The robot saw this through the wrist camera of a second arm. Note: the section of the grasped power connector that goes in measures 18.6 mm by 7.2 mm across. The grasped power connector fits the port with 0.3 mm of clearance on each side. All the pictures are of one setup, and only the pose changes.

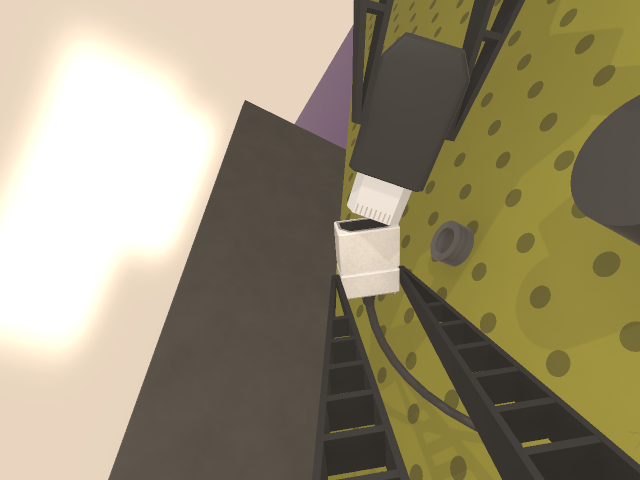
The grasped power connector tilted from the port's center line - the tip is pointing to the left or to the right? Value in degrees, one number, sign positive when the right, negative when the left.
-18

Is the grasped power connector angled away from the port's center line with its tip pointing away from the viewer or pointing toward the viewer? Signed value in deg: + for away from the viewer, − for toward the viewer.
+6

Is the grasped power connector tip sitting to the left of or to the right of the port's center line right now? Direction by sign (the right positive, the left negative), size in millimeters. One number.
+2.3

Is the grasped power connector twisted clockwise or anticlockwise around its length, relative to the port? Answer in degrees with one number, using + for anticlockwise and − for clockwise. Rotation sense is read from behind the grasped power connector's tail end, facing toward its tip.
-23

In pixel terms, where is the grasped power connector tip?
[372, 214]

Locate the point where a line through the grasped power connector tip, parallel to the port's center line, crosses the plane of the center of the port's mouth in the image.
[373, 234]

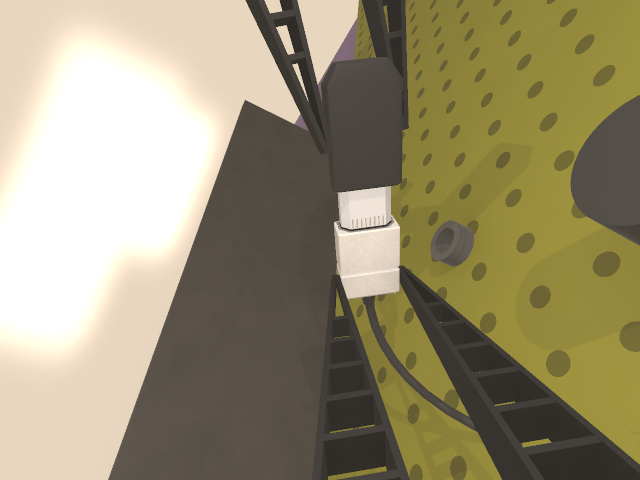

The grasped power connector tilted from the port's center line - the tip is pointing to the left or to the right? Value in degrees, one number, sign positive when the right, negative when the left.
0

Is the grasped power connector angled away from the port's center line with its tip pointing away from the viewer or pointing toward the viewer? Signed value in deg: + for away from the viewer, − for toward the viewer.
-1

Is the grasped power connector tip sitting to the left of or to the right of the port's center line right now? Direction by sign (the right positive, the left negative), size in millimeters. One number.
0.0

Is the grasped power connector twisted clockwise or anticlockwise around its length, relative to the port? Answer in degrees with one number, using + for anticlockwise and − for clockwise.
0

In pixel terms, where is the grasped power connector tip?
[366, 223]

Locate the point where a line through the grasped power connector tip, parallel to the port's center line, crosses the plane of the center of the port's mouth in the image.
[366, 224]

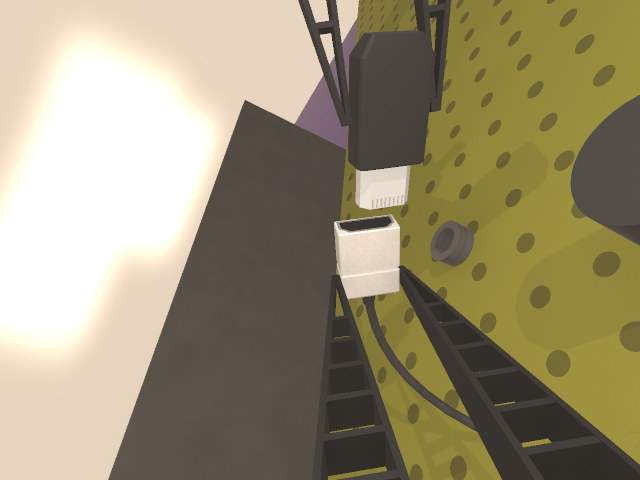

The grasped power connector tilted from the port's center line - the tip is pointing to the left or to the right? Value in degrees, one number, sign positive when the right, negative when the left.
-4

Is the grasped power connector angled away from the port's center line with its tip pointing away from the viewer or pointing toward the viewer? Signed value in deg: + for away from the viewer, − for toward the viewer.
+1

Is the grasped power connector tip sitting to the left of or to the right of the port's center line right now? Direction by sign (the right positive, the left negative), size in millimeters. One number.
+6.3

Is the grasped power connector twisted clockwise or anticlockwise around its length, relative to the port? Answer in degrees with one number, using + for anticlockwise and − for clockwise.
+9

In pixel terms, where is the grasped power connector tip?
[383, 203]

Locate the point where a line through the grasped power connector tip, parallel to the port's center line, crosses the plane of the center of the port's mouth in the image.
[383, 221]

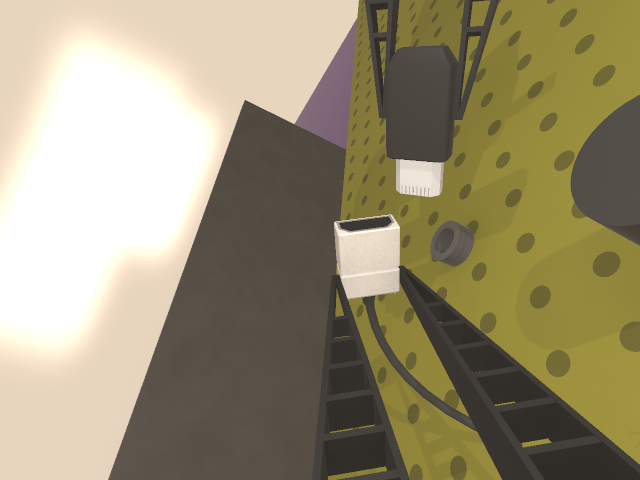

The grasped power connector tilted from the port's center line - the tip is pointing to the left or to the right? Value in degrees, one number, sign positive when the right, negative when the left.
0

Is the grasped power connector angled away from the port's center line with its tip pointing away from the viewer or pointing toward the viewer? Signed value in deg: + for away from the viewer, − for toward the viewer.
0

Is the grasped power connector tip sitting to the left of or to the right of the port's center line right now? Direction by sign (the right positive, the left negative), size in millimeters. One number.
+19.9

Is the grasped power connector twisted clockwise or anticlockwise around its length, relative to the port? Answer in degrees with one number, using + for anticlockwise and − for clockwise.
-36

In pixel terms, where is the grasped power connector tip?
[417, 192]

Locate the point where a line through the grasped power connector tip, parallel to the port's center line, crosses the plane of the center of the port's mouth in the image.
[417, 192]

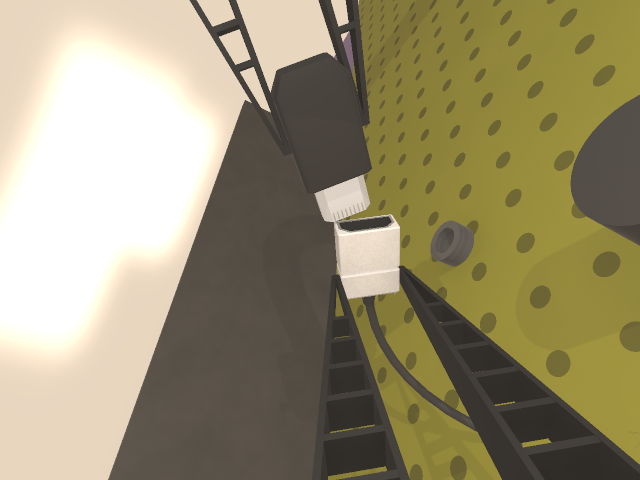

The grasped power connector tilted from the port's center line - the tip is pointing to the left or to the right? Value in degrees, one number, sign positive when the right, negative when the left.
+11

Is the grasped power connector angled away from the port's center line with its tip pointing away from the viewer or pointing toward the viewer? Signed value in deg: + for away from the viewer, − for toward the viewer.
+9

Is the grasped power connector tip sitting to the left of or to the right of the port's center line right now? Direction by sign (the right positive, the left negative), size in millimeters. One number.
-6.9

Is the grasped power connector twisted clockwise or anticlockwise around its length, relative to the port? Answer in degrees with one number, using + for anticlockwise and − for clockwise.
+6

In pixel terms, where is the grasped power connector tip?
[347, 211]

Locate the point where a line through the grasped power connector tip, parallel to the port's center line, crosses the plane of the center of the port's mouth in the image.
[347, 218]

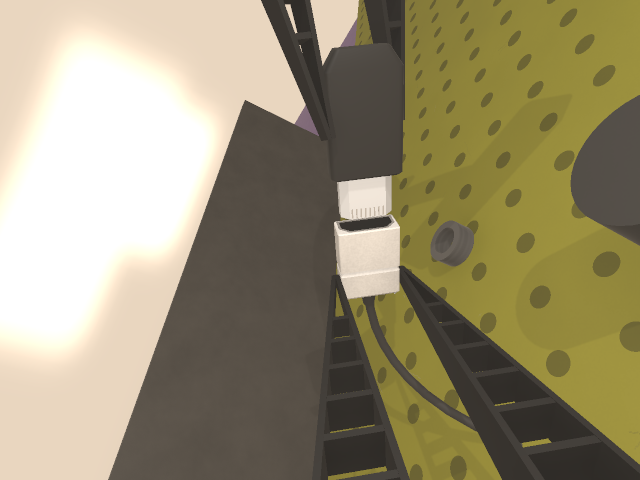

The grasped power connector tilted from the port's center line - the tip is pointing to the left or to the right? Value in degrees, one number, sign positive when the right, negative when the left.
0

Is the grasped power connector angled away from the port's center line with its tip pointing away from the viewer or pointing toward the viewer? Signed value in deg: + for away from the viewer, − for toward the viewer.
0

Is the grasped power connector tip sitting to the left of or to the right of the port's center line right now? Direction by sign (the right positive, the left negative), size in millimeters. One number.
0.0

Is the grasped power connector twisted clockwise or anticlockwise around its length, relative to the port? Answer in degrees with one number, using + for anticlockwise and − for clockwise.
0

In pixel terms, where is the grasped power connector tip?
[365, 213]

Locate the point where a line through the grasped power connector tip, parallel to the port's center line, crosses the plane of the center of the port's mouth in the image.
[366, 224]

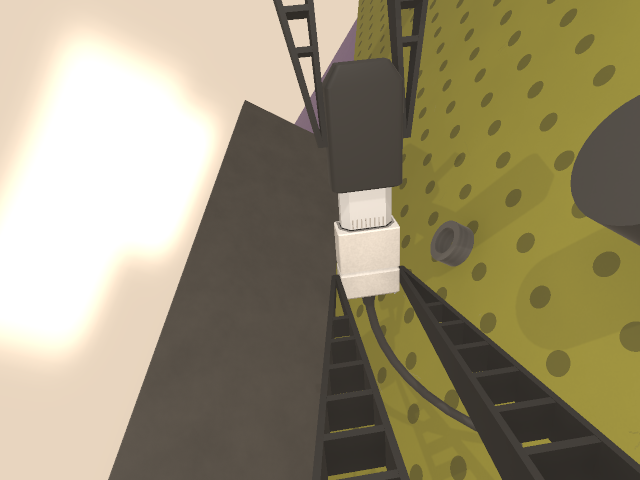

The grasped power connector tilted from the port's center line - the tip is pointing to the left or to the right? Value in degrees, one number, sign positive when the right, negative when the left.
0

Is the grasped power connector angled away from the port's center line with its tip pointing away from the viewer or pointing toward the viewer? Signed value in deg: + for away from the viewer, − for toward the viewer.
0

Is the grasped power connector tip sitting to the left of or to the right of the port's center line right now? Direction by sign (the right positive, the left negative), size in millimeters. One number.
0.0

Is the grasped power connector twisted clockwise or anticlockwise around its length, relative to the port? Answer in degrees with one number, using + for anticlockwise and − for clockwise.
0

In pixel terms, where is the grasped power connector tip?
[366, 223]

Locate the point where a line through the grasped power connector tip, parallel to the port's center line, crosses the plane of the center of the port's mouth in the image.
[366, 224]

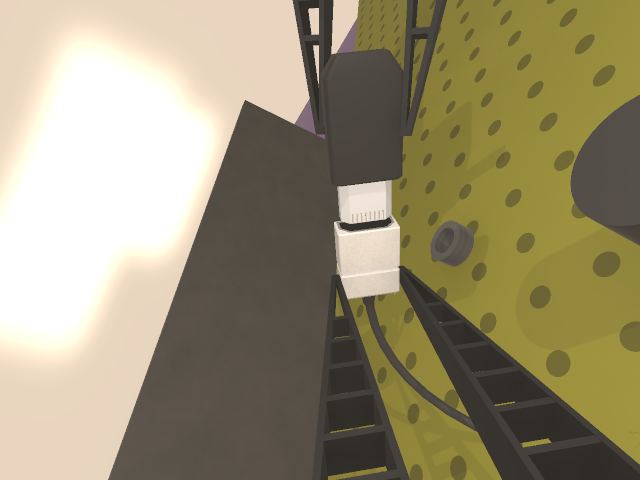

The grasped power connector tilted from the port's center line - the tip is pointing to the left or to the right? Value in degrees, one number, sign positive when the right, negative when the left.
0

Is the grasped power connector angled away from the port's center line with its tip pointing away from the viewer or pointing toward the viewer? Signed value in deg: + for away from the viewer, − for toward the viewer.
0

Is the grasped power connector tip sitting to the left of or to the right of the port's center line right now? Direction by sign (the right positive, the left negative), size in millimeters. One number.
+0.1

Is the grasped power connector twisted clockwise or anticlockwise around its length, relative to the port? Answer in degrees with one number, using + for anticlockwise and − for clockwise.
0

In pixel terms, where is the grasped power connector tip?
[366, 217]

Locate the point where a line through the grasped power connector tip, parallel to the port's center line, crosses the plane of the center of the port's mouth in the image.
[366, 224]
